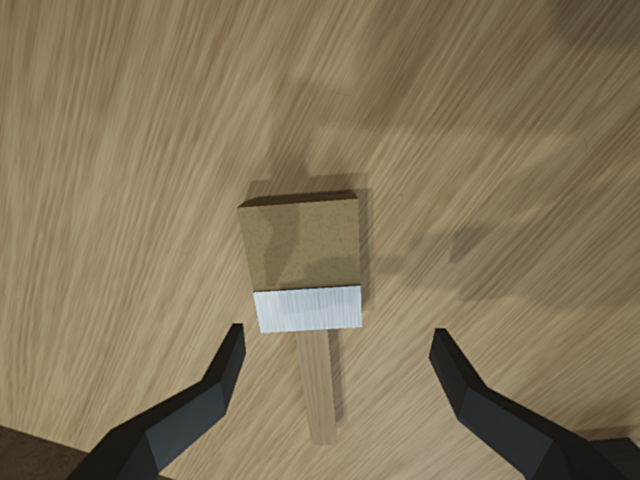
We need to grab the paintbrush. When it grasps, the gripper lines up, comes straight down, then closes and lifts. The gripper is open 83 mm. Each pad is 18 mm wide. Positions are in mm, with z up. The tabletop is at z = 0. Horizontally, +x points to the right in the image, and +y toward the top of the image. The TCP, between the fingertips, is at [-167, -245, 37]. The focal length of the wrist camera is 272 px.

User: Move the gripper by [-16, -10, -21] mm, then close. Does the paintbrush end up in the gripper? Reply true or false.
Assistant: false

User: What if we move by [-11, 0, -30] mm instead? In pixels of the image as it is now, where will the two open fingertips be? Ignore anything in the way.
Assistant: [238, 299] and [390, 303]

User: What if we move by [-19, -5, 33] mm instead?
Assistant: [164, 419] and [408, 424]

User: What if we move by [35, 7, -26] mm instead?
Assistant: [324, 292] and [482, 296]

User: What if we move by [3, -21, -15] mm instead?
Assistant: [261, 349] and [419, 352]

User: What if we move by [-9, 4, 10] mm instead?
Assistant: [216, 349] and [421, 354]

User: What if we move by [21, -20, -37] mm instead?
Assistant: [298, 320] and [437, 323]
